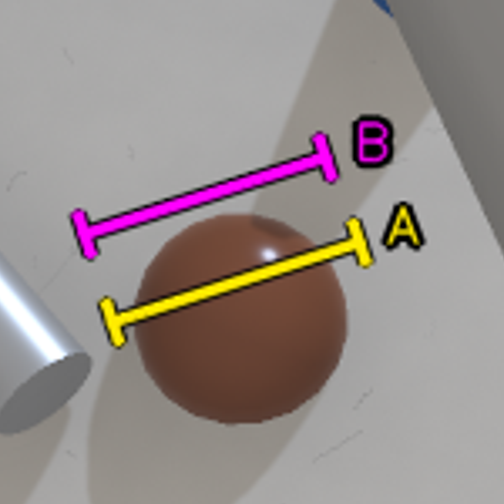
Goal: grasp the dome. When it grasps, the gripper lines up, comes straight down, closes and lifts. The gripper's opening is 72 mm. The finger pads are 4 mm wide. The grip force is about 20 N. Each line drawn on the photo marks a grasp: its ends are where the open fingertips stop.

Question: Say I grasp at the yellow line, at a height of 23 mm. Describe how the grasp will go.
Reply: It slips out of the fingers as they lift.
